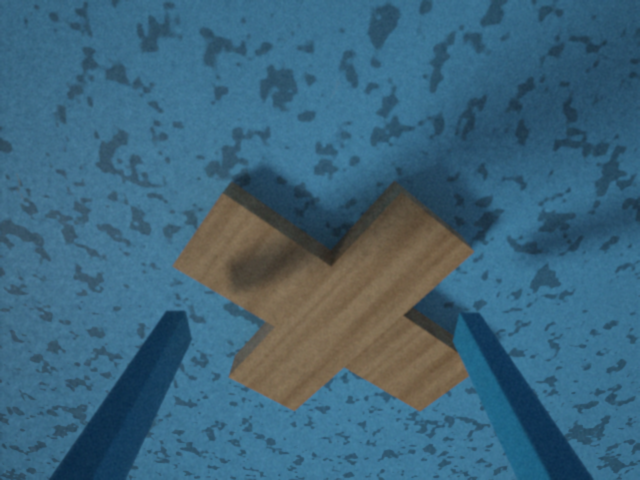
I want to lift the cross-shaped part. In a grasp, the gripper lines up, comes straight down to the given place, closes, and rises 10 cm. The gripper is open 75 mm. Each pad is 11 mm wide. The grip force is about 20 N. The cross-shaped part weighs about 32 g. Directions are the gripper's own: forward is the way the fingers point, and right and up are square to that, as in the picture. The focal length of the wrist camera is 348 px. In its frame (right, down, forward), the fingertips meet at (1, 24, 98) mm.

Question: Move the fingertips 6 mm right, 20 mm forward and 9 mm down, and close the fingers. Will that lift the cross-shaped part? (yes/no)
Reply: yes
